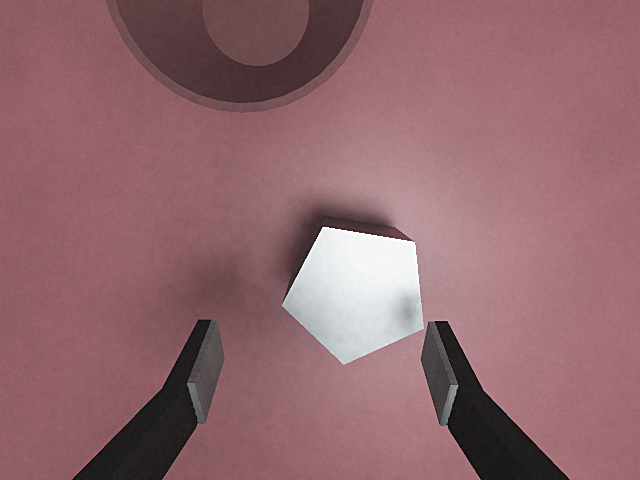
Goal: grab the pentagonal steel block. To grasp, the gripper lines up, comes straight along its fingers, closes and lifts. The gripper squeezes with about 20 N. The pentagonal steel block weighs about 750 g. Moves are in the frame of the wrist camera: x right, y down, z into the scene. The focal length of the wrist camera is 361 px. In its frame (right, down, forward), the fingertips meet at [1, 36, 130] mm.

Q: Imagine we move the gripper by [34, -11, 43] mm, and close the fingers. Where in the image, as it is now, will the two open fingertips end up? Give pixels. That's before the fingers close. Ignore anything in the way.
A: [315, 292] and [467, 293]

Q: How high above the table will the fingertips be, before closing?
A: 16 mm

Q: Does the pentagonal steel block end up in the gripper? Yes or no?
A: No
